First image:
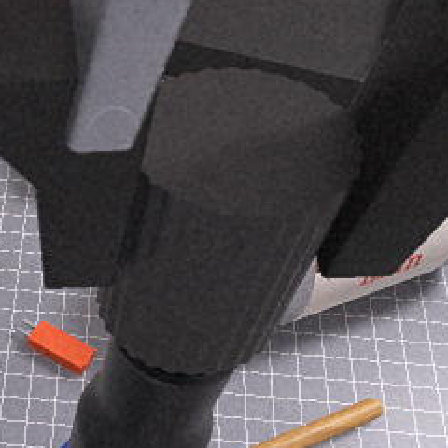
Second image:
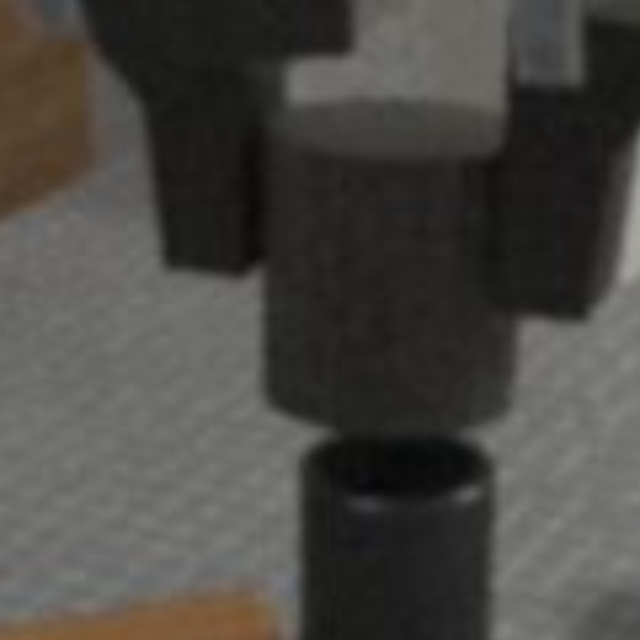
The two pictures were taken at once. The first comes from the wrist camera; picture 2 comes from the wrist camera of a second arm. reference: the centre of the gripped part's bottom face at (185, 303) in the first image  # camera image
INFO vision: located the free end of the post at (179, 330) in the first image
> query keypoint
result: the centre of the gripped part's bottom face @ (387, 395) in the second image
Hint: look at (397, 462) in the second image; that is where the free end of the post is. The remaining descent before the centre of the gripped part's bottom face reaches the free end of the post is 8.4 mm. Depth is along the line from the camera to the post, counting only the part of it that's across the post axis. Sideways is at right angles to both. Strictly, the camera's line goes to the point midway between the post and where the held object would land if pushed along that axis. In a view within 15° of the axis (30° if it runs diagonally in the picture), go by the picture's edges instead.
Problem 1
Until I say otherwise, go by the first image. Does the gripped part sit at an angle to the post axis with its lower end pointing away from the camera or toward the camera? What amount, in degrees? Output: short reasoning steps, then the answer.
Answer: Lower end at (185, 303)
30 mm back along its center line: (241, 138)
If it were straight, that would be at (245, 152)
The difference has a component of 13.4 px away from the camera
At about 5.92 px/mm, that's 13.4 / 5.92 = 2.3 mm
Its back end leans asin(2.3 / 30) = 4° that way, so its lower end points toward the camera
Final answer: Toward, 4 deg

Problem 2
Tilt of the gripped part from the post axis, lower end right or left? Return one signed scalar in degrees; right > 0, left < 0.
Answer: 2

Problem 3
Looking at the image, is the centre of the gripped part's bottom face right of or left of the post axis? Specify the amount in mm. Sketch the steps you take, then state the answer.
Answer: Lower end at (185, 303), post at (179, 330)
Gap along the axis ≈ 8.4 mm
Pushed straight on, it lands at (173, 333)
Its miss has a component of 4.3 px left
Scale that way ≈ 5.94 px/mm
Offset = 4.3 / 5.94 = 0.7 mm
Final answer: Left, 0.7 mm

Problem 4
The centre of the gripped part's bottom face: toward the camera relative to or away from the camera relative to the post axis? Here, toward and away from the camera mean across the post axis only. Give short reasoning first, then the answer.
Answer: The first image: lower end at (185, 303), post at (179, 330)
The second image: lower end at (387, 395), post at (397, 462)
Let g be the gap along the axis, d the offset away from the first image's camera, and s the offset to the right in the first image
s ≈ -0.7 mm
In the first image it looks 4.3 mm out along the axis: 0.6 g + 0.8 d = 4.3
In the second image it looks 7.5 mm out along the axis: 0.91 g + 0.31 d - 0.29 s = 7.5
Solving: g = 8.3 mm, d = -0.9 mm
Final answer: Toward
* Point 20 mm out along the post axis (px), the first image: (211, 251)
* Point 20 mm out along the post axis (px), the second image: (399, 297)
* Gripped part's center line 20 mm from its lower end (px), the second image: (394, 220)
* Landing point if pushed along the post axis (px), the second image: (387, 463)
